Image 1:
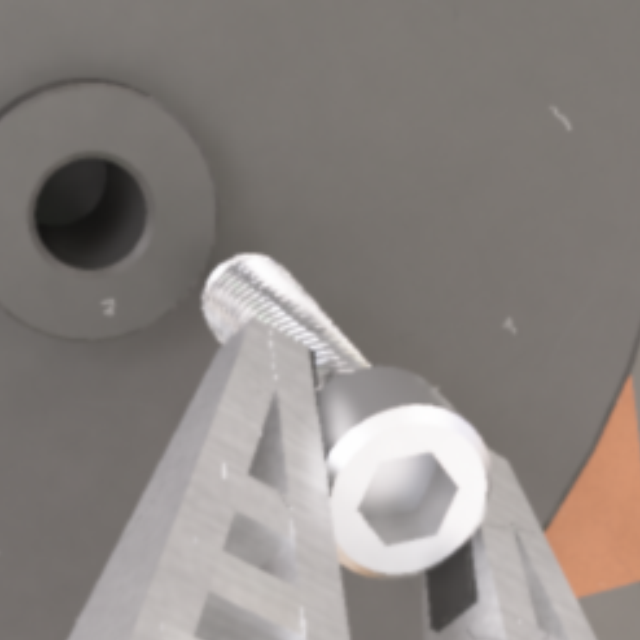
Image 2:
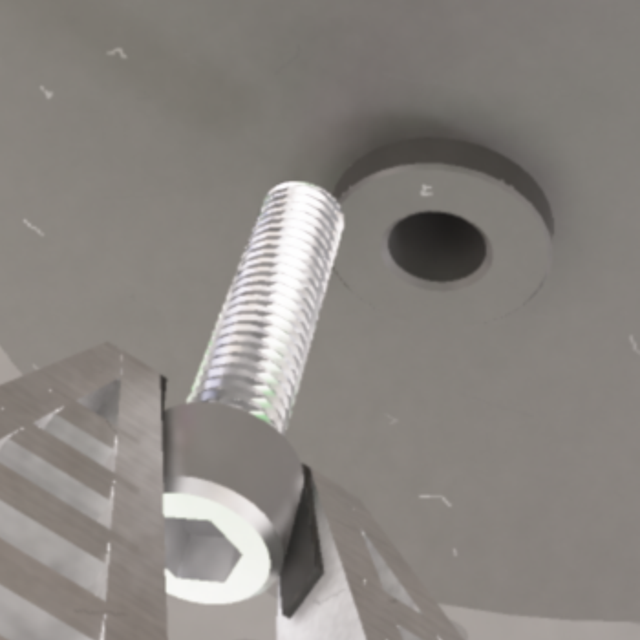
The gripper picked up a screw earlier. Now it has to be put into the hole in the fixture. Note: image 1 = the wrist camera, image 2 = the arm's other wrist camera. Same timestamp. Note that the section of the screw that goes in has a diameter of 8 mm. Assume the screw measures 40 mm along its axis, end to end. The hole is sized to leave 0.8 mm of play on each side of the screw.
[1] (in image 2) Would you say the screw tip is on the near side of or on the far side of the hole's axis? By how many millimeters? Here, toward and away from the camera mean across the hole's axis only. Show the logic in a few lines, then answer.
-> Image 2: leading end at [302, 214], hole at [436, 252]
Image 1: leading end at [246, 297], hole at [92, 215]
Let g be the gap along the axis, d the offset away from image 2's camera, and s the offset to the right in image 2
s ≈ -13.0 mm
In image 2 it looks -2.0 mm out along the axis: 0.7 g + 0.71 d + 0.05 s = -2.0
In image 1 it looks 13.6 mm out along the axis: 0.23 g - 0.68 d - 0.7 s = 13.6
Solving: g = 3.6 mm, d = -5.4 mm
=> Near side, 5.4 mm

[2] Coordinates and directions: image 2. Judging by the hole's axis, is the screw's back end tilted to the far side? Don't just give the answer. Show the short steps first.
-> If it were straight, the screw would be seen about 44° from end-on
It's seen about 37° from end-on
Its back end leans 44 - 37 = 7° to the near side, so its leading end points to the far side
=> No

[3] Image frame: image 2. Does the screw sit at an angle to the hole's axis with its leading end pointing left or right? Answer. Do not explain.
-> Right
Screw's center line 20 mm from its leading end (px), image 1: [317, 385]
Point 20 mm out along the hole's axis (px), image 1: [133, 262]
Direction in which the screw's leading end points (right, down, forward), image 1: [-0.27, -0.36, 0.89]
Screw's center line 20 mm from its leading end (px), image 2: [256, 356]
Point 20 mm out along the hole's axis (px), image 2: [418, 415]
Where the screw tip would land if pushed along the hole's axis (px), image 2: [308, 188]
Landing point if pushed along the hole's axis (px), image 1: [236, 288]
